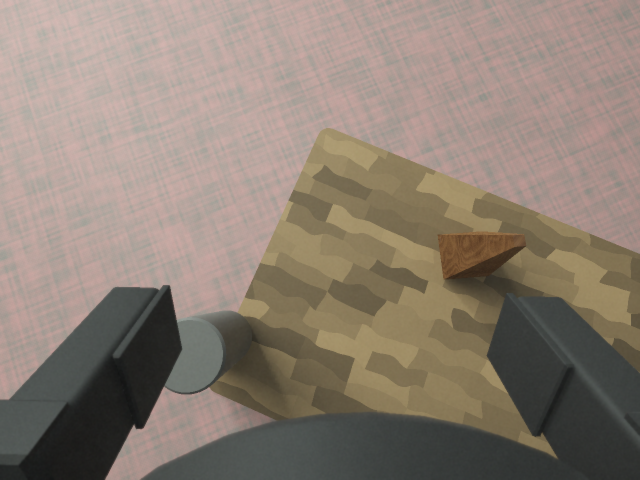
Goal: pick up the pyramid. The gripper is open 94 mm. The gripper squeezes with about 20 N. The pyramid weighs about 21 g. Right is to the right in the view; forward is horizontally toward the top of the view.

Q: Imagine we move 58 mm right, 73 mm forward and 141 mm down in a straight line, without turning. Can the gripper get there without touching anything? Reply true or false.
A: false
